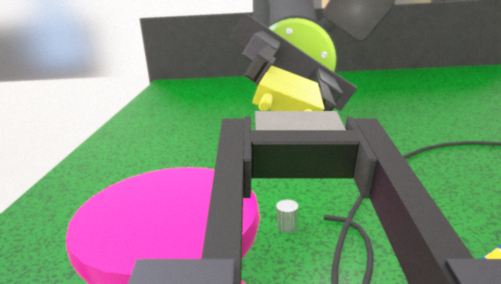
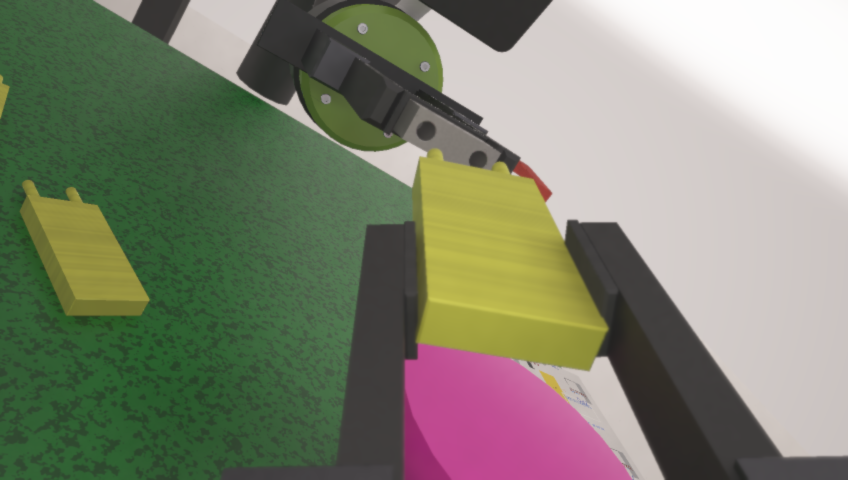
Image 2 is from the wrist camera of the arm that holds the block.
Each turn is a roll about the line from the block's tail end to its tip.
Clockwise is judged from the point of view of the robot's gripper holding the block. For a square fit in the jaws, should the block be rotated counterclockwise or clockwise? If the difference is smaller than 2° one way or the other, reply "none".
counterclockwise
